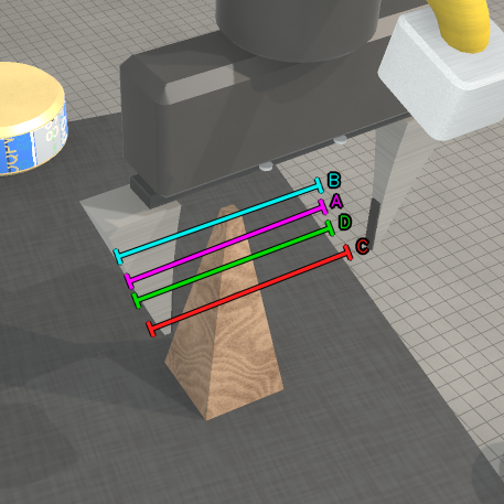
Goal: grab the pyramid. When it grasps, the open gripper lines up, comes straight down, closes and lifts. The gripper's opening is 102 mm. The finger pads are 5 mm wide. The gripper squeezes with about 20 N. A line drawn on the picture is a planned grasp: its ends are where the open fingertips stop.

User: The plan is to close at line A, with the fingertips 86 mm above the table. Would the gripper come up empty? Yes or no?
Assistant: No
